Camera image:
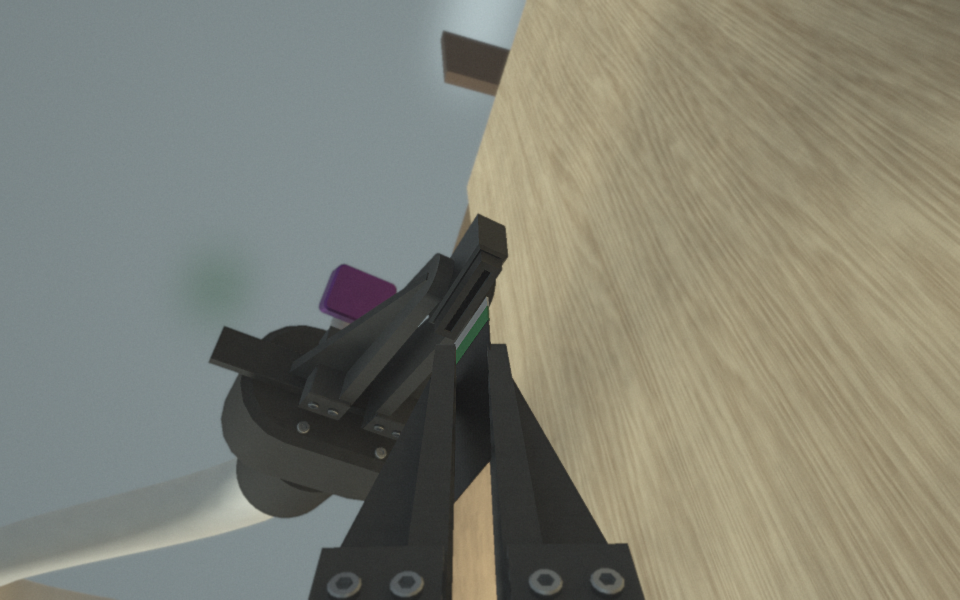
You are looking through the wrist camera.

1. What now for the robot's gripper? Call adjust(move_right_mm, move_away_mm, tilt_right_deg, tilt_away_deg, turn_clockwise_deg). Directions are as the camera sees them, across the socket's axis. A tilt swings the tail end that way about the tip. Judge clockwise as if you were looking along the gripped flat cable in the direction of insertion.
adjust(0.1, 0.2, 0, 0, 0)
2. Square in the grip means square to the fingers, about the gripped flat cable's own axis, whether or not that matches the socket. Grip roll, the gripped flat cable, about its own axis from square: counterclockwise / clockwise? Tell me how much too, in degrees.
29 degrees clockwise
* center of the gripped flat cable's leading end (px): (467, 326)
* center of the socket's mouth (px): (467, 302)
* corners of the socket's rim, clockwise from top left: (484, 270), (490, 273), (450, 332), (445, 329)
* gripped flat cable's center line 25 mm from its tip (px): (468, 389)
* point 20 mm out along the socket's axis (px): (467, 347)
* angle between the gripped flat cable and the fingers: 15 degrees
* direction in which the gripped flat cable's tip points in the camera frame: [-0.03, -0.61, 0.80]
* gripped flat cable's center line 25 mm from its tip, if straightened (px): (467, 390)
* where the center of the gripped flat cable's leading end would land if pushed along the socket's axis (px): (466, 301)
